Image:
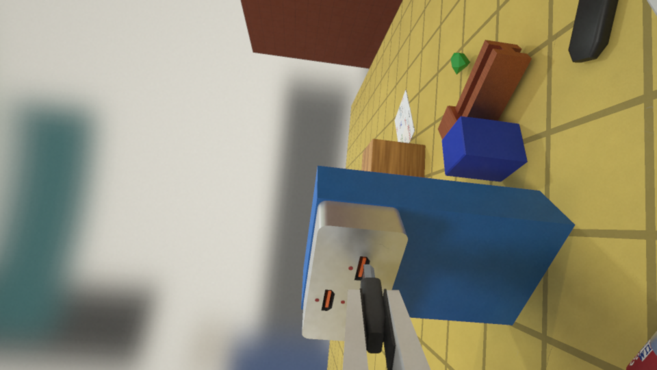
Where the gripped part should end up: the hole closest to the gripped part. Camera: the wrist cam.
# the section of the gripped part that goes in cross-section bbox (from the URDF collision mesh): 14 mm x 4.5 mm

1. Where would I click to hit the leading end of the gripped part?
[367, 276]

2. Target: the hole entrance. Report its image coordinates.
[362, 268]

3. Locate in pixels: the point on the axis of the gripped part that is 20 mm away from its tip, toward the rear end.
[372, 314]

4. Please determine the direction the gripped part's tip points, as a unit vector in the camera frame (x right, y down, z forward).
[0.02, -0.49, 0.87]

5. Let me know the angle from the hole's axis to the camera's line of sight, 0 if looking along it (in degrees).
45

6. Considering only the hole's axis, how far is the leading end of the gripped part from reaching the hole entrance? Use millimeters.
4.0 mm

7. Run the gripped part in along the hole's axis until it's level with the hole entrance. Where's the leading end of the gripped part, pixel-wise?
[366, 269]

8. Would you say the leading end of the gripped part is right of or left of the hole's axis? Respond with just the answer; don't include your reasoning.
Right

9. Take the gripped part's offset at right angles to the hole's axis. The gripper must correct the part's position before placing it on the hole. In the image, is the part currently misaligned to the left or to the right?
To the right

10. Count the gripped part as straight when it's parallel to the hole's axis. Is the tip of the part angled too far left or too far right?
Too far right

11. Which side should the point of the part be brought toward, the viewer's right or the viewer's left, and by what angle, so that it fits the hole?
The viewer's left, 2°

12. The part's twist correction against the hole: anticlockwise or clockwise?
The twist correction is clockwise.

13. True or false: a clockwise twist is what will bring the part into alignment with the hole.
True

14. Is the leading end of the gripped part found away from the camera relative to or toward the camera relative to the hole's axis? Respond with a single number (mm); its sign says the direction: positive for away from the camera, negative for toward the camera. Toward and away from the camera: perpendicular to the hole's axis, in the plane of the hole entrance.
+0.8
